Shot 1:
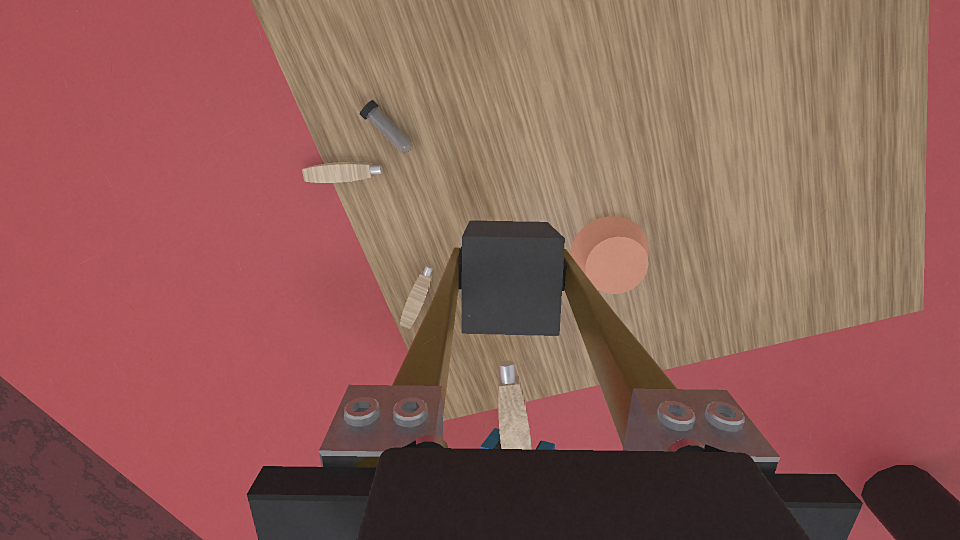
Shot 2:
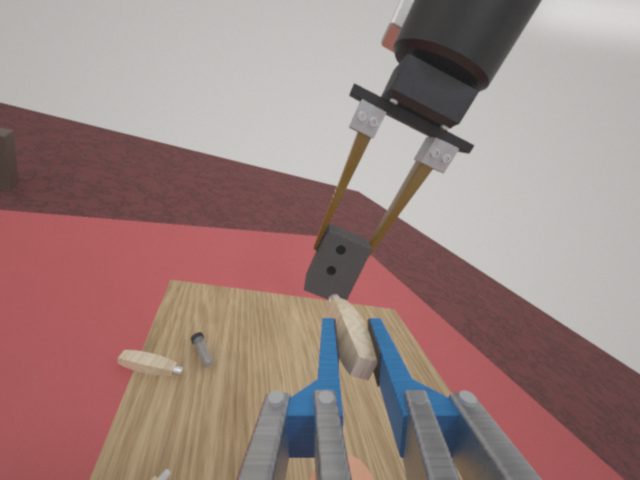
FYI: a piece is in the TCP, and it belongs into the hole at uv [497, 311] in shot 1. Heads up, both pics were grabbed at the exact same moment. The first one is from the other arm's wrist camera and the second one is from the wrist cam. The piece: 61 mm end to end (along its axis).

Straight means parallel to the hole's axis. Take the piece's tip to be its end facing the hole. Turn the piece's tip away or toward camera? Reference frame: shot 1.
toward
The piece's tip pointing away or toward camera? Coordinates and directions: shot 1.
away
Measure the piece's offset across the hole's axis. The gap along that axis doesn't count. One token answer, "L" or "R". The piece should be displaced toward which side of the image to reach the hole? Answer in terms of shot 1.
L
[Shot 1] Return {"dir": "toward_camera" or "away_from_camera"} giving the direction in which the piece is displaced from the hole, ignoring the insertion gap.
{"dir": "away_from_camera"}
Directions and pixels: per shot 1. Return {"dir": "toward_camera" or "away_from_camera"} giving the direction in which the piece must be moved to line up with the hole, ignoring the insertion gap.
{"dir": "toward_camera"}
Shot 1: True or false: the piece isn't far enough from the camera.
False
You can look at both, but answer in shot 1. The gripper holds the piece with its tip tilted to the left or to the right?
The tip is tilted to the left.
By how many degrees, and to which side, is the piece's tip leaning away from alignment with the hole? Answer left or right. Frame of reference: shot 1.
8 degrees, left
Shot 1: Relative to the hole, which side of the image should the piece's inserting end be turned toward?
Right
